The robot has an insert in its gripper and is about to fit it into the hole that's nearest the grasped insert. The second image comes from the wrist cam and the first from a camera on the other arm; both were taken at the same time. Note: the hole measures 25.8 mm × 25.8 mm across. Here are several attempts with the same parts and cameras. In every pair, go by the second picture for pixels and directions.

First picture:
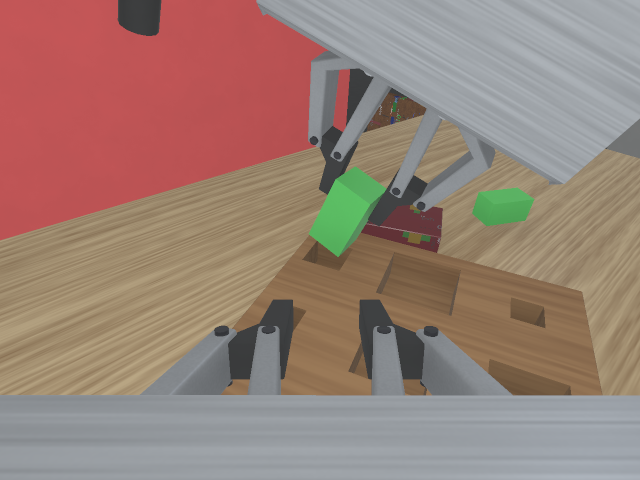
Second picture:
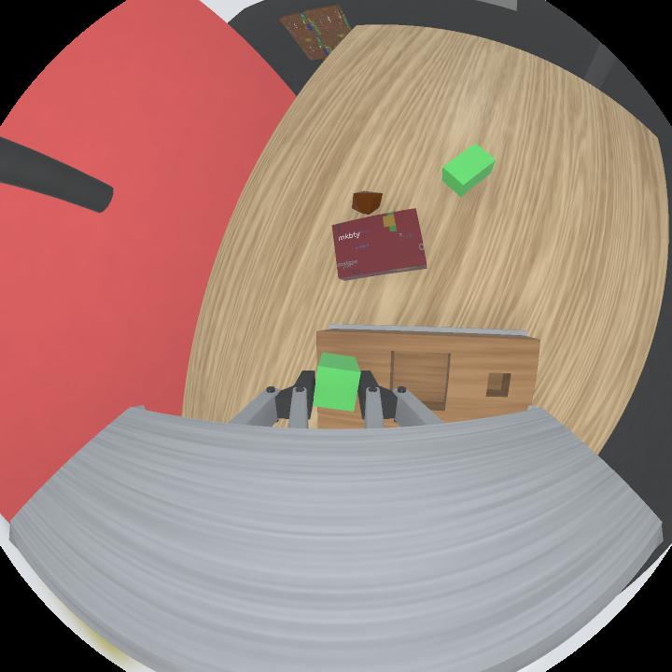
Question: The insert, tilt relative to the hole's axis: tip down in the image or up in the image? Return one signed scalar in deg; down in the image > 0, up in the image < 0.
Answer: -0.5
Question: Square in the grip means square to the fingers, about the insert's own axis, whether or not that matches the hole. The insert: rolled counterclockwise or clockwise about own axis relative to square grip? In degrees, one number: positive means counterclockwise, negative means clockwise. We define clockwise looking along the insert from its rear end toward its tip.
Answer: -8.6
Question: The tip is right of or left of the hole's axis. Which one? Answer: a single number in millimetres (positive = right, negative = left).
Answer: 0
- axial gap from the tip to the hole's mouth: 10 mm

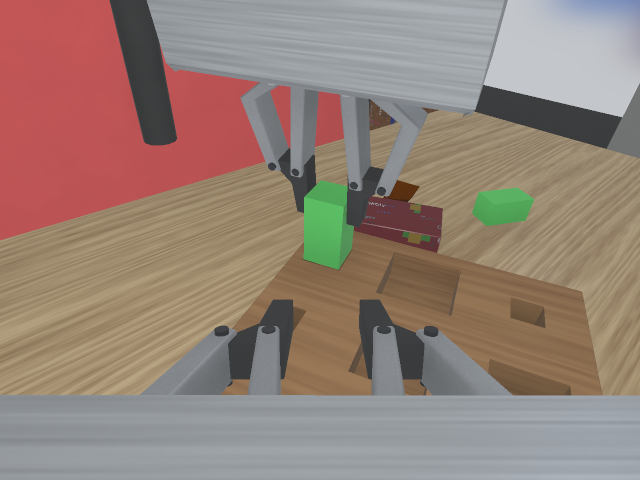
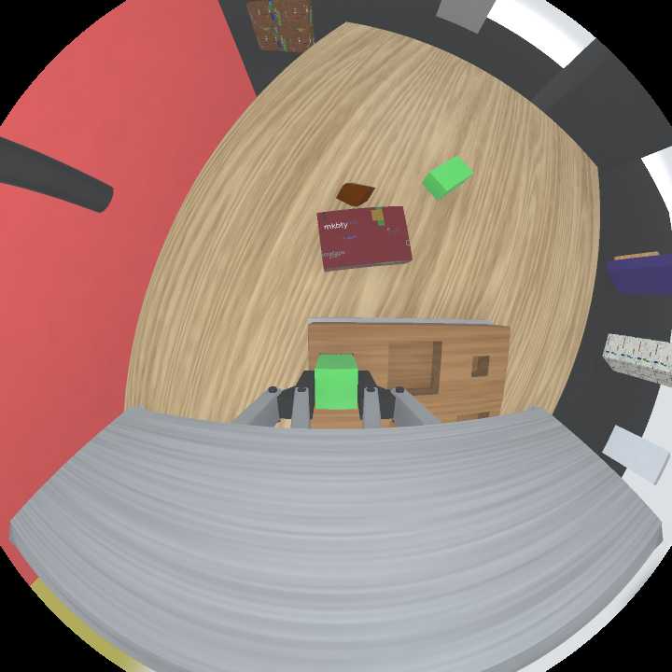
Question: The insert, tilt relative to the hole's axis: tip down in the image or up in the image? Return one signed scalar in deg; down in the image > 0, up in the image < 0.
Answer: 0.0
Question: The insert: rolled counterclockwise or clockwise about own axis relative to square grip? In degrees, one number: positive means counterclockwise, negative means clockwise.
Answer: 0.0
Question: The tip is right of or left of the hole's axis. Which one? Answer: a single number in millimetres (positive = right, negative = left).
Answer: 0
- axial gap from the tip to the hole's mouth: 0 mm
